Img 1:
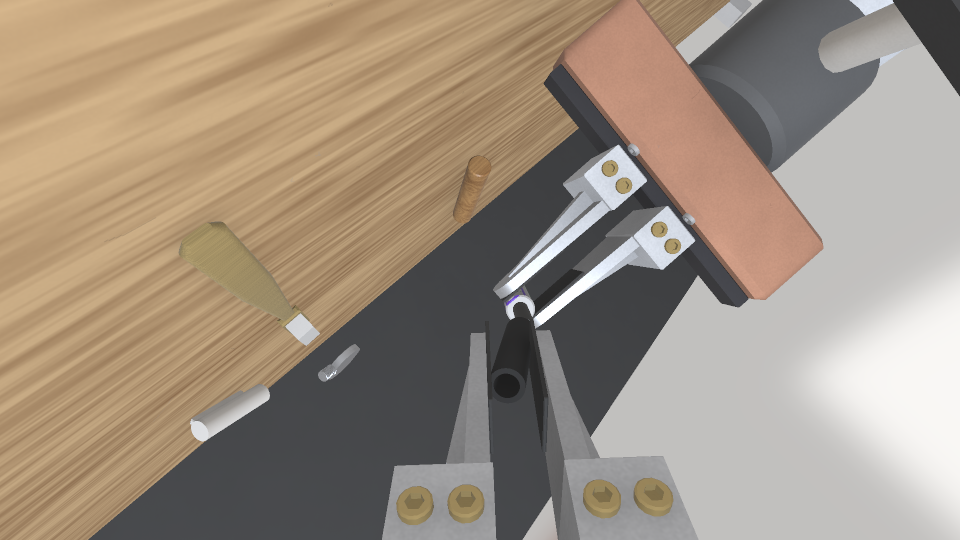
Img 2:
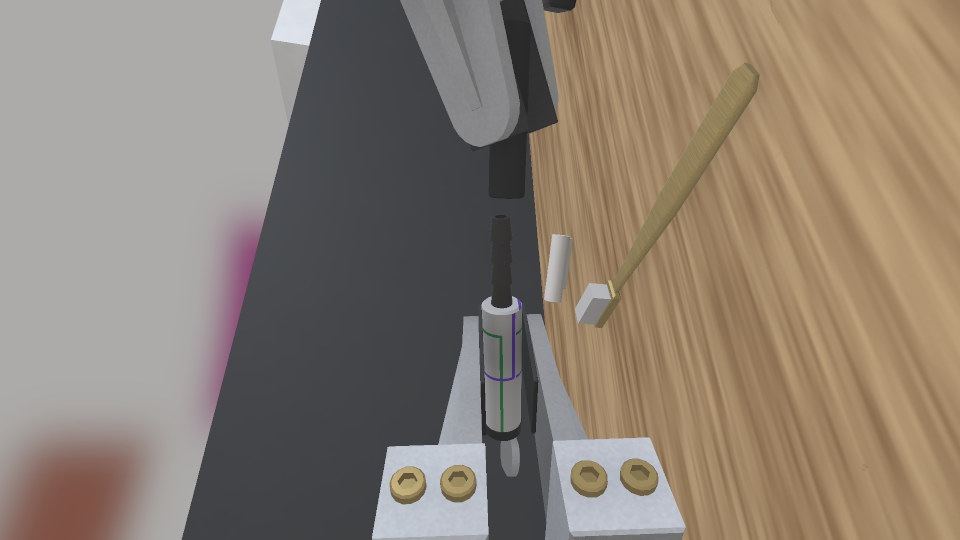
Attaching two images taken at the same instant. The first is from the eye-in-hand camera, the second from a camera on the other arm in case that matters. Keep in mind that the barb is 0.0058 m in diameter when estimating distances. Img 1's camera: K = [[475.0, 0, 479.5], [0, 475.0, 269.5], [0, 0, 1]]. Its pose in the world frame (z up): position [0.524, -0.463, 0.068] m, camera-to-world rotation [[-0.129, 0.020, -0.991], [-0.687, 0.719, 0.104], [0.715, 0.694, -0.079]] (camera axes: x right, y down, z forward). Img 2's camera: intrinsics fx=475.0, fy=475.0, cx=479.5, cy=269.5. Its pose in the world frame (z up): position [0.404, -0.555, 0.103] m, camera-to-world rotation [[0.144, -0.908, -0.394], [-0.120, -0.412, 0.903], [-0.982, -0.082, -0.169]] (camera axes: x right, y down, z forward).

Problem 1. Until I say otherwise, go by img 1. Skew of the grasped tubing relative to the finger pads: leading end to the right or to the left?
Right
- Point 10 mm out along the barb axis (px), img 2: (500,176)
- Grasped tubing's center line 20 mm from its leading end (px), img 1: (514,355)

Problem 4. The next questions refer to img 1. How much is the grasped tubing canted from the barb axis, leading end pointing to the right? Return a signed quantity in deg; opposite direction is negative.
10

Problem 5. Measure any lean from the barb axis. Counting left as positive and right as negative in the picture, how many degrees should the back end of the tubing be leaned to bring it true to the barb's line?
-10°
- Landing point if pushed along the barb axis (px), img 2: (506,214)
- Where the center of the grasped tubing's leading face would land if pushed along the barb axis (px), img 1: (518,326)
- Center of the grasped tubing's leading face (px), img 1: (520,330)
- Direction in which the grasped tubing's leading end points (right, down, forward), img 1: [0.16, -0.22, 0.96]
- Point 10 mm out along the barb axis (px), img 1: (529,334)
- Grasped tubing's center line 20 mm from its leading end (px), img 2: (508,111)
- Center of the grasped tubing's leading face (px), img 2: (506,196)
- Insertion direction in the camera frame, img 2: [0.03, 0.91, 0.42]
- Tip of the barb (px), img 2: (500,216)
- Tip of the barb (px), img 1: (526,326)

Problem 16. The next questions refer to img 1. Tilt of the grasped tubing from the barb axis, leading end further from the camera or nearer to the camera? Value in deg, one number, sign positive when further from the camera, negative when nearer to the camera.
-1
